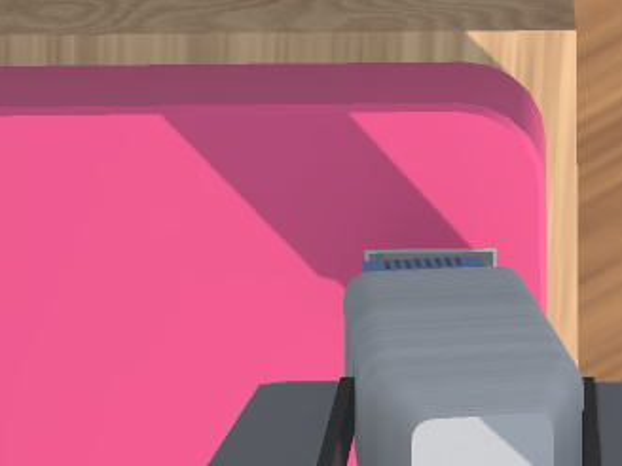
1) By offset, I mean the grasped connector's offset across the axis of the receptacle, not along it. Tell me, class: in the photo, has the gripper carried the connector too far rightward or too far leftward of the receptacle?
It has carried it too far leftward.

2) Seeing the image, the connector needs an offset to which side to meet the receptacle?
The right

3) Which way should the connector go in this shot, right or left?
It should go right.

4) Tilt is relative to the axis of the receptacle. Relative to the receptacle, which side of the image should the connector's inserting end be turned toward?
Right

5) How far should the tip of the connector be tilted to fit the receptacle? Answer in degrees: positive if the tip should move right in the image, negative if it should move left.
+7°

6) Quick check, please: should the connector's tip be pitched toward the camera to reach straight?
Yes

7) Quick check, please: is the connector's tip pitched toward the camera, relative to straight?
No

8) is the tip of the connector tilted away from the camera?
yes
